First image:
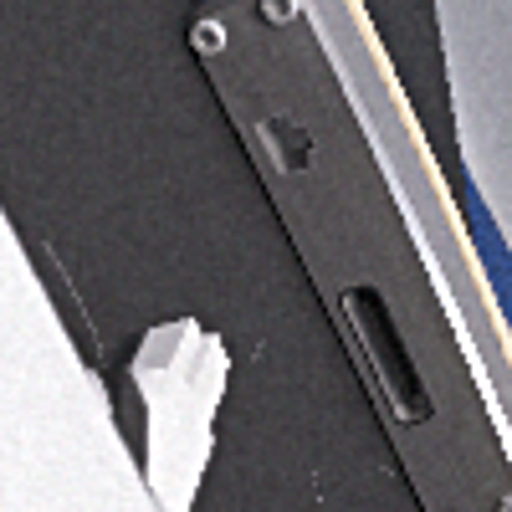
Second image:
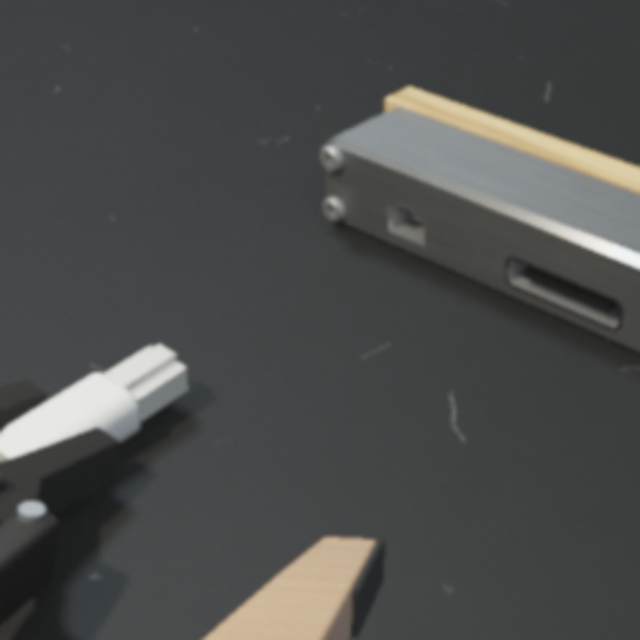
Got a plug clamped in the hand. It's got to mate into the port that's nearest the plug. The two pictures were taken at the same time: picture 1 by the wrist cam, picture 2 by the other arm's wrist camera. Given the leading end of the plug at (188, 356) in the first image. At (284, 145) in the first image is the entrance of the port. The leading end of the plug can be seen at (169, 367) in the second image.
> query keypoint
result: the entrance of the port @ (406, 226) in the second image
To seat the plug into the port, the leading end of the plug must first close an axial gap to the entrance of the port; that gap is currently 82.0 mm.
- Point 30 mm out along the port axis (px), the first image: (258, 206)
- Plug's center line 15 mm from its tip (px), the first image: (161, 415)
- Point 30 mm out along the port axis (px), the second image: (329, 271)
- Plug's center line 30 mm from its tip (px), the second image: (61, 437)
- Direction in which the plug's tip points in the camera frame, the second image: [0.58, -0.44, 0.68]
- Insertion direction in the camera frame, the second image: [0.60, -0.41, 0.69]
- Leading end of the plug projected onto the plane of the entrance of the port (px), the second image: (406, 230)
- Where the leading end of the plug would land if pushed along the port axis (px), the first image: (279, 147)
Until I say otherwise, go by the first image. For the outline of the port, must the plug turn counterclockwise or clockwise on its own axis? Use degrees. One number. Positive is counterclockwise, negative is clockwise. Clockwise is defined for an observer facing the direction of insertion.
4
